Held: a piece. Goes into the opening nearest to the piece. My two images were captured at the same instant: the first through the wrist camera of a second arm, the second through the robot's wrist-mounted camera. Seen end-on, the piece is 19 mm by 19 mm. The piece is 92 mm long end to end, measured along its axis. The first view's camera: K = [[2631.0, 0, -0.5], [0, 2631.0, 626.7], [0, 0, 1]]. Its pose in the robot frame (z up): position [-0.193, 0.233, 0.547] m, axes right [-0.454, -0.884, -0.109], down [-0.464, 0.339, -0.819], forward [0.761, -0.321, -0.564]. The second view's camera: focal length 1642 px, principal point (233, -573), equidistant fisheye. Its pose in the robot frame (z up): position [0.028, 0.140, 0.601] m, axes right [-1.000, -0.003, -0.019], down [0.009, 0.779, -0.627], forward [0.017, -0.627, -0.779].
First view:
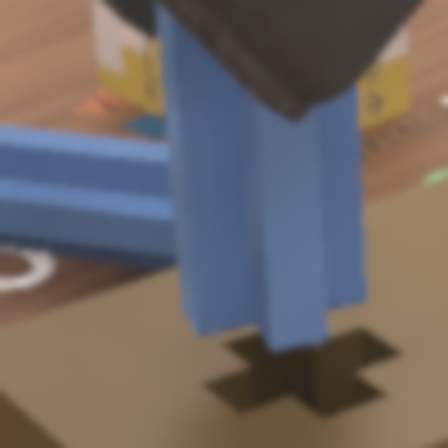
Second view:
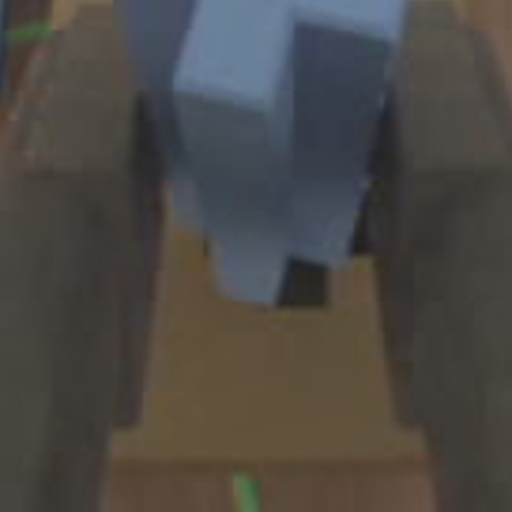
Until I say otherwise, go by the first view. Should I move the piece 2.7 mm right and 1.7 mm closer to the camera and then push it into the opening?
Not yet. Twist the piece 15.2 deg counterclockwise, as seen from its rear end. Then make that move, and push it straight in.
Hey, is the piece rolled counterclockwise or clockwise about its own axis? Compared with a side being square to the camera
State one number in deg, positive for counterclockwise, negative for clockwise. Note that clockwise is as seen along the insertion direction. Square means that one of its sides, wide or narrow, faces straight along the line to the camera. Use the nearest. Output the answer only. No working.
+15.1
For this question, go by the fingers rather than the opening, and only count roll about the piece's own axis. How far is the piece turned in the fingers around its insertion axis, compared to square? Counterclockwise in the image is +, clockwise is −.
-15.2°
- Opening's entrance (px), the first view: (302, 369)
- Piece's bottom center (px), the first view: (274, 310)
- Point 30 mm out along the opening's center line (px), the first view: (289, 115)
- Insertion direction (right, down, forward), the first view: [0.11, 0.82, 0.56]
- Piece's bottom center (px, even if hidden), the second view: (268, 224)
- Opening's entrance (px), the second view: (292, 222)
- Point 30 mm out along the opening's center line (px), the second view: (297, 167)
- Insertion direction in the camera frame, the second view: [0.02, 0.63, 0.78]
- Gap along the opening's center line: 6.6 mm
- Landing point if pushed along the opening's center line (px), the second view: (268, 234)
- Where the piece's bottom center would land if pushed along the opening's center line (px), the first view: (277, 363)
